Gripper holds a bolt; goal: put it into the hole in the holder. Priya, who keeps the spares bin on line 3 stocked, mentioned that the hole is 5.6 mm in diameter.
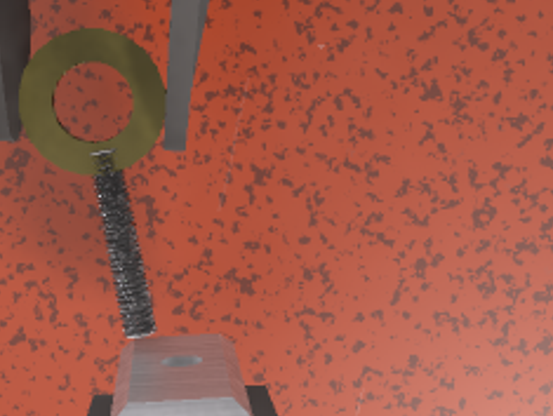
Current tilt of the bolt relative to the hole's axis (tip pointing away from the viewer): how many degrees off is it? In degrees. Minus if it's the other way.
1

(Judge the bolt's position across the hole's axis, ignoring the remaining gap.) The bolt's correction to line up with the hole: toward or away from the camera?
Toward

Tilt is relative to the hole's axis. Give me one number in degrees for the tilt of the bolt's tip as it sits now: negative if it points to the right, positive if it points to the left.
-8°

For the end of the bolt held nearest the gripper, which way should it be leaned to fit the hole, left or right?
right

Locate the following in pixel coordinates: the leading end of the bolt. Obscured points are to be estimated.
(140, 333)

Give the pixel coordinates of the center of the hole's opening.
(181, 361)

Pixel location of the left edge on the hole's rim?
(160, 362)

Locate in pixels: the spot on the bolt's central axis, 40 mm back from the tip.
(83, 51)

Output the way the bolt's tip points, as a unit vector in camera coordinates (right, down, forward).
[0.18, 0.97, 0.17]

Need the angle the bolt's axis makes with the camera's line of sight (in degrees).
76 degrees

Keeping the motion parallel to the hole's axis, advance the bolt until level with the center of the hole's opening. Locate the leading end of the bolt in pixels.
(141, 346)

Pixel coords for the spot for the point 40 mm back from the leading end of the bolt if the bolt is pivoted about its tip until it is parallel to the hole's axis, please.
(125, 47)

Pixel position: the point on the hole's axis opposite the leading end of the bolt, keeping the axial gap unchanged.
(181, 347)
